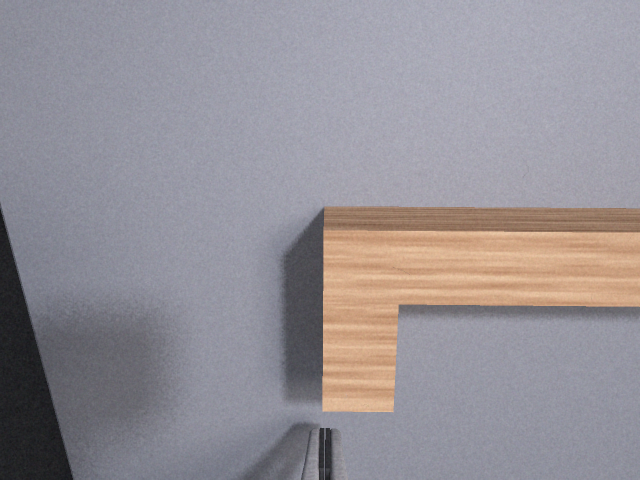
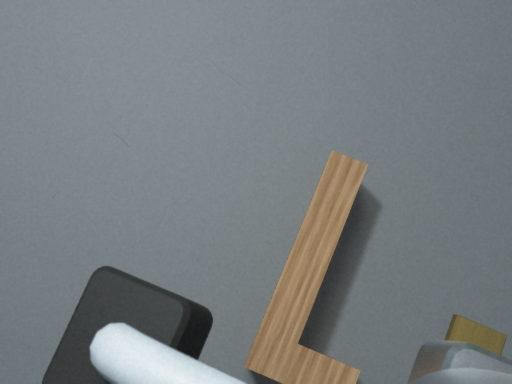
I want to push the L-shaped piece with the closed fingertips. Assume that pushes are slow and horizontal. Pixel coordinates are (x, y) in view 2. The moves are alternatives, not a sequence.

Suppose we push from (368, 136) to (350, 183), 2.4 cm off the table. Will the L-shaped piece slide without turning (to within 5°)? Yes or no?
Yes

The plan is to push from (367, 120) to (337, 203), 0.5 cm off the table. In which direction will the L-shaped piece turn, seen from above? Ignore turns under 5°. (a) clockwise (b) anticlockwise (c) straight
c

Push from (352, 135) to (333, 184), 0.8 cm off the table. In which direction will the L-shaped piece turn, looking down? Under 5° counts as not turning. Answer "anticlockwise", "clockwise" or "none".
none
